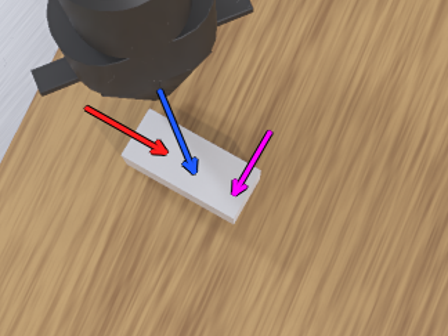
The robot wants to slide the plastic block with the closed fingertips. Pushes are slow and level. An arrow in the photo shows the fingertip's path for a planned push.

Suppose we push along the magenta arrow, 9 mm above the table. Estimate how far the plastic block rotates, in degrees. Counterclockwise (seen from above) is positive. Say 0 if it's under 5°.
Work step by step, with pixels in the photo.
The push goes from [269, 132] to [234, 193].
In the photo, it goes mostly down.
The center of mass is at [192, 167].
The push's line passes right of the center of mass.
Pushing down, right of the center of mass, turns it clockwise.
Answer: -32
